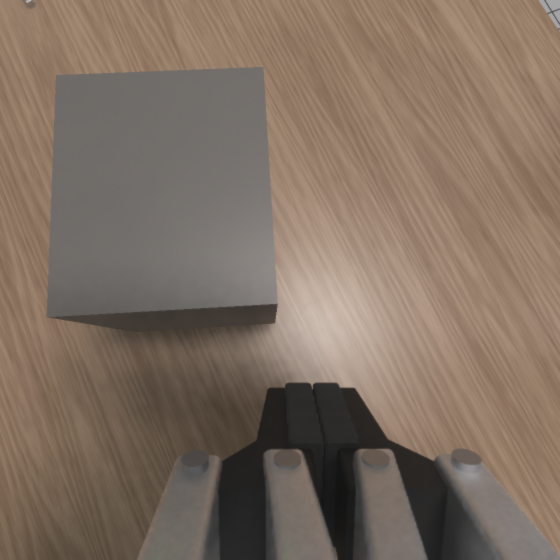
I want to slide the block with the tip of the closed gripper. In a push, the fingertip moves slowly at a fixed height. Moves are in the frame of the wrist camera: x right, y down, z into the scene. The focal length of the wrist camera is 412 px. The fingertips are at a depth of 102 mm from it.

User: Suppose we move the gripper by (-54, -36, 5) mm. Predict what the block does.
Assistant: It slides, and turns clockwise by about 20° (seen from above).

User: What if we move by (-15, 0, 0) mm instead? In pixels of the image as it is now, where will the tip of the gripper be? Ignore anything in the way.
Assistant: (250, 425)

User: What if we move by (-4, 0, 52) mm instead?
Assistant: (289, 376)

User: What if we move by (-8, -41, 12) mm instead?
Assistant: (278, 261)
